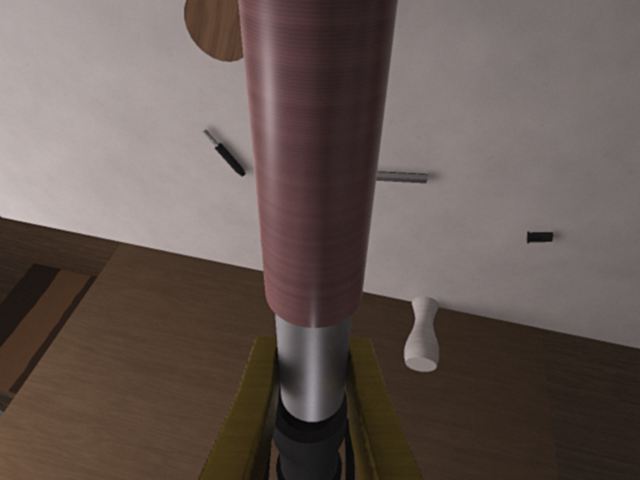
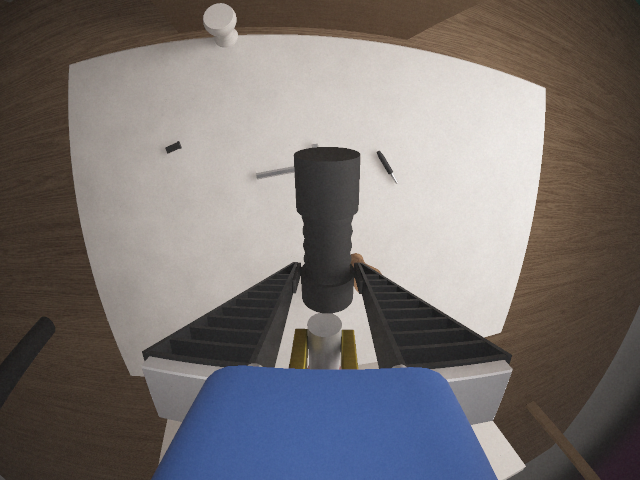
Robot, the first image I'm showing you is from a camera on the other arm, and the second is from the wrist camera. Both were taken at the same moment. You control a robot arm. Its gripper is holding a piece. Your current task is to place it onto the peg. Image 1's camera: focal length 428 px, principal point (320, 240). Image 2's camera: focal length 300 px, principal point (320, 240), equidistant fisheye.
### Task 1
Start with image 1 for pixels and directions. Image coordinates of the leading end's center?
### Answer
(308, 403)

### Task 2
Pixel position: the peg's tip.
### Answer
(312, 391)

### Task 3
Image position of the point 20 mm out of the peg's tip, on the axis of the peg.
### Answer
(312, 417)

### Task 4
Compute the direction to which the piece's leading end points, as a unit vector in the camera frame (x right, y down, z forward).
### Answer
[0.01, -0.76, -0.65]

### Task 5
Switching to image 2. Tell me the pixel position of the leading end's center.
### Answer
(327, 296)

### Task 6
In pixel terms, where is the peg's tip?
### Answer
(324, 324)

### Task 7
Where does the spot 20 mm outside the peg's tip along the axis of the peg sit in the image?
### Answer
(324, 302)

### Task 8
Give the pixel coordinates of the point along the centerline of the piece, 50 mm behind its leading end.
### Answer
(327, 229)

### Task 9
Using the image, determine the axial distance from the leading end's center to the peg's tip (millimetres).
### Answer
20.1 mm

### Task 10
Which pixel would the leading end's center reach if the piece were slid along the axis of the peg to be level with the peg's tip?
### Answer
(327, 317)

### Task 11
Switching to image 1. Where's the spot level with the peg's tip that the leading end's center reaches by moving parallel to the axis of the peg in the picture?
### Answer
(308, 376)

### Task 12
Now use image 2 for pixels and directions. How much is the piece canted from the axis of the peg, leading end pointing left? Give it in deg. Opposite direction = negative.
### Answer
0

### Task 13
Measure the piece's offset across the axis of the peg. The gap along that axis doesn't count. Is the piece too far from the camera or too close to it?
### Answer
Too far from the camera, by 6.3 mm.

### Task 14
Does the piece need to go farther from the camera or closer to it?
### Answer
Closer to the camera, by 6.3 mm.

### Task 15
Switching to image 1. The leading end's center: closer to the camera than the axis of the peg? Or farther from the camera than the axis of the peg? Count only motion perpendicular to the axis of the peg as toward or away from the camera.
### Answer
Farther

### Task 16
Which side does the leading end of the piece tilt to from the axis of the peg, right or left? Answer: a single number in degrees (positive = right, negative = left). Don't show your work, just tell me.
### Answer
0
